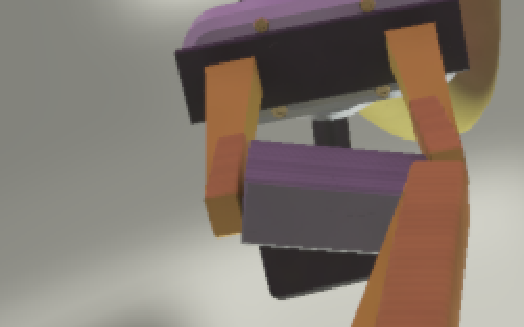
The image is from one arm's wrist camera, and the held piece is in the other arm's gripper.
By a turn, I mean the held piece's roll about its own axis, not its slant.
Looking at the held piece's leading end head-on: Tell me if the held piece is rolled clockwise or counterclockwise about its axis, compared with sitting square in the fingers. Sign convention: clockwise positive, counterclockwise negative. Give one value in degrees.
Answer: 17
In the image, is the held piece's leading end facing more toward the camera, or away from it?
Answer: toward
